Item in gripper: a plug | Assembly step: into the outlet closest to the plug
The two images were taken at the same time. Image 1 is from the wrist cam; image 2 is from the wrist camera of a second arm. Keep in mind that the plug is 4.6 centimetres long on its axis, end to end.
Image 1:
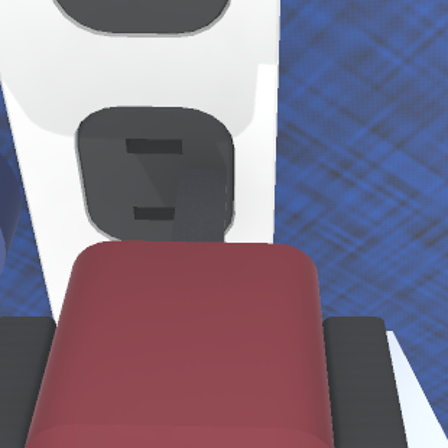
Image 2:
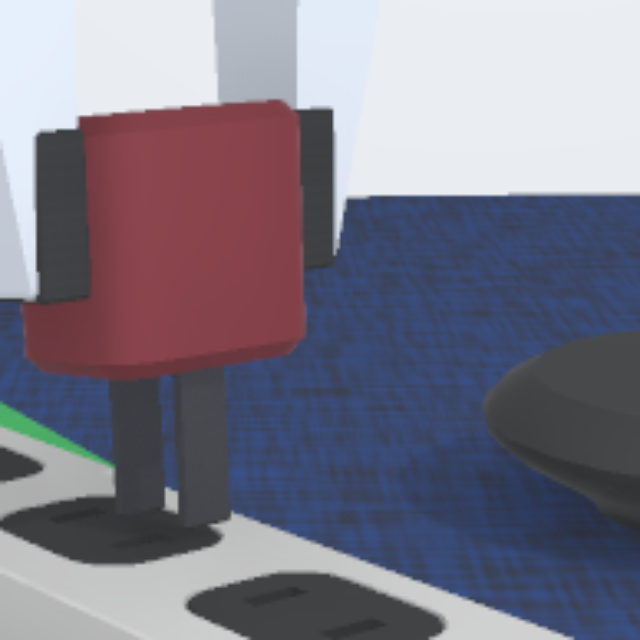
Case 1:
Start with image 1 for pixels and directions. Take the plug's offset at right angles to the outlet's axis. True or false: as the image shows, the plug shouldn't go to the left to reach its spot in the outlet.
False
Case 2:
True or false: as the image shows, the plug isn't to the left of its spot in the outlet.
True
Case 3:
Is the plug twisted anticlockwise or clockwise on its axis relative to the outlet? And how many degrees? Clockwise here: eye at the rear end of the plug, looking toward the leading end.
0.8° clockwise
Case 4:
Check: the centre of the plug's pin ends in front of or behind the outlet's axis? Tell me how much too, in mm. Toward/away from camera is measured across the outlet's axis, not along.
3.4 mm behind
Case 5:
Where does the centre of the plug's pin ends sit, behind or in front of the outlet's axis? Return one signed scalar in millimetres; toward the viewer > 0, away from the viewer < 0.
-3.4
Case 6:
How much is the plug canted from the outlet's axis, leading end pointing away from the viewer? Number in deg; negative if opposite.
7.4
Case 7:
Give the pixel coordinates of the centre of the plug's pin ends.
(204, 209)
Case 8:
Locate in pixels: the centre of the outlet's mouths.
(157, 181)
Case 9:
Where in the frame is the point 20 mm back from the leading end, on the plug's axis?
(195, 317)
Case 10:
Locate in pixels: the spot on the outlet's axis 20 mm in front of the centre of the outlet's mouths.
(139, 301)
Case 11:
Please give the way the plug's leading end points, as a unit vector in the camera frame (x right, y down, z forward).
[0.01, -0.51, 0.86]
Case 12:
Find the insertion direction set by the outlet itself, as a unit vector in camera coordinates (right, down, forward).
[0.02, -0.61, 0.79]
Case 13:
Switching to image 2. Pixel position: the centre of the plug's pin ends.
(172, 518)
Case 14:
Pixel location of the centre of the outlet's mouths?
(107, 528)
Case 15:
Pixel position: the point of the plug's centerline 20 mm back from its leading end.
(164, 346)
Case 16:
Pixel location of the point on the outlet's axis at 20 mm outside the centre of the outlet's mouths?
(108, 359)
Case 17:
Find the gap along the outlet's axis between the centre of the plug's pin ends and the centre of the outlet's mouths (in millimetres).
1.0
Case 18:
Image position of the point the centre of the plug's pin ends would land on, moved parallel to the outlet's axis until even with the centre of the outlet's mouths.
(172, 527)
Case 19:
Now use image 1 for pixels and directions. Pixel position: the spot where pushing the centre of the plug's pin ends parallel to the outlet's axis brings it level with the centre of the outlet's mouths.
(204, 204)
